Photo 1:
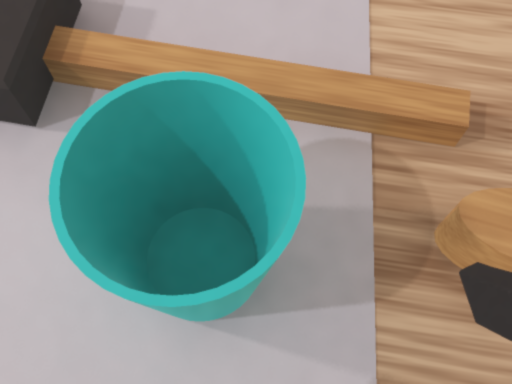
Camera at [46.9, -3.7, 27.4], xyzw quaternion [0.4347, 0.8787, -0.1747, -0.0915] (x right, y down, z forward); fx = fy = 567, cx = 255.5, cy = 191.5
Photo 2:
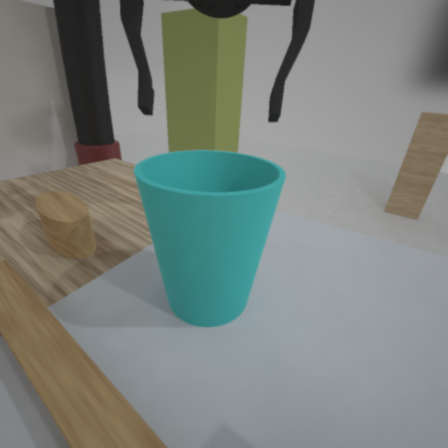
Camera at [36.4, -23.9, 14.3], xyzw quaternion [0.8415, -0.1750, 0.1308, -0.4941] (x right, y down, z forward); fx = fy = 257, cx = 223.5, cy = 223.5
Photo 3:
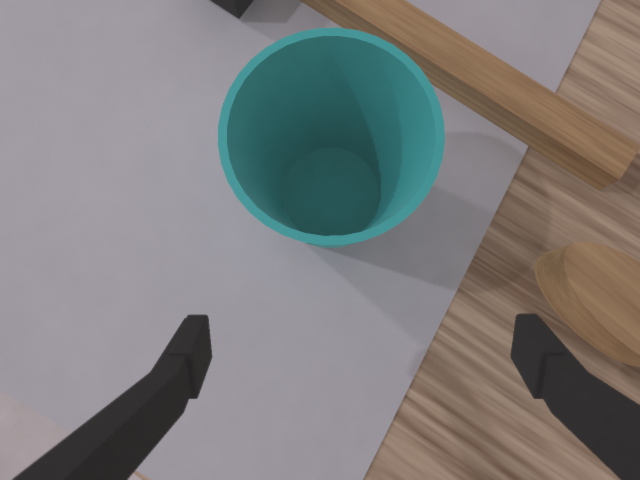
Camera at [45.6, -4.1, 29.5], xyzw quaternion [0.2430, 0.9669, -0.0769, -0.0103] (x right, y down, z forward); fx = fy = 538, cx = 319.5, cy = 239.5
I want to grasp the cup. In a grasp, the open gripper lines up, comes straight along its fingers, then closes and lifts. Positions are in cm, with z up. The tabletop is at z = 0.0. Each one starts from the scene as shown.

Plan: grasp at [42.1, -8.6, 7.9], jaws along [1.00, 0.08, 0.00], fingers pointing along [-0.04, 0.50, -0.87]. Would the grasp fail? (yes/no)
no

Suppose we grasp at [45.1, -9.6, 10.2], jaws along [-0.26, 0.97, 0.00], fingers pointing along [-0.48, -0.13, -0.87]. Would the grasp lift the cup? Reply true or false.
false

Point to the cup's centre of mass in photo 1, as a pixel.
[192, 229]

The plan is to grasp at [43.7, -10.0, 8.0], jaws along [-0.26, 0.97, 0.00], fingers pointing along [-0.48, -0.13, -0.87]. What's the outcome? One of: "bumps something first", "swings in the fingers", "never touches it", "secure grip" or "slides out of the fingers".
secure grip

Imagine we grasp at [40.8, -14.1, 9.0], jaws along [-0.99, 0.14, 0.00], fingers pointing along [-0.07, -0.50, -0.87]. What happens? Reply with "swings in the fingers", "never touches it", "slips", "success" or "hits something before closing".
slips

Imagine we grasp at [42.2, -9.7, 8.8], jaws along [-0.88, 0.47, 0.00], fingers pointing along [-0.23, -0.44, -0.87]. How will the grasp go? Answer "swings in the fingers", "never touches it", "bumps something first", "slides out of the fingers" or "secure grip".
secure grip

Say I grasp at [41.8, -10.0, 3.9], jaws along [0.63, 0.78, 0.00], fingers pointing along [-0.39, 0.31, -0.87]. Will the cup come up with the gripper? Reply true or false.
true

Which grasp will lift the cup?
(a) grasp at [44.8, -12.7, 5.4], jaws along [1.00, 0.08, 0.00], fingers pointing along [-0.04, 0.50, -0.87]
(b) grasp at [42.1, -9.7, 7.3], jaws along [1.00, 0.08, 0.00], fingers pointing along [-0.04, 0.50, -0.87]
(b)
